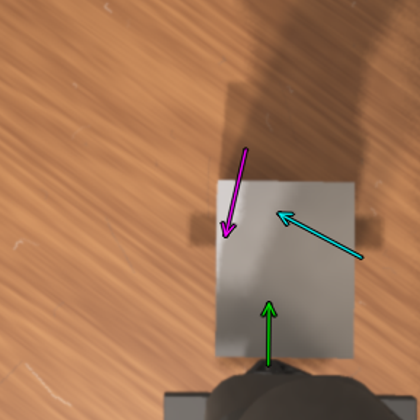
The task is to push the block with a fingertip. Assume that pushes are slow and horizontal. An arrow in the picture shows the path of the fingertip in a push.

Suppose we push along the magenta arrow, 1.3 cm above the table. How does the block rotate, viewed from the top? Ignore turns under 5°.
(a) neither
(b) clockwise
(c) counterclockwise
c

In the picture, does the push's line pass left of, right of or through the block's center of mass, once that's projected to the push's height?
Left of it

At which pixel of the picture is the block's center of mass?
[276, 265]

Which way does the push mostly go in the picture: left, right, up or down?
down
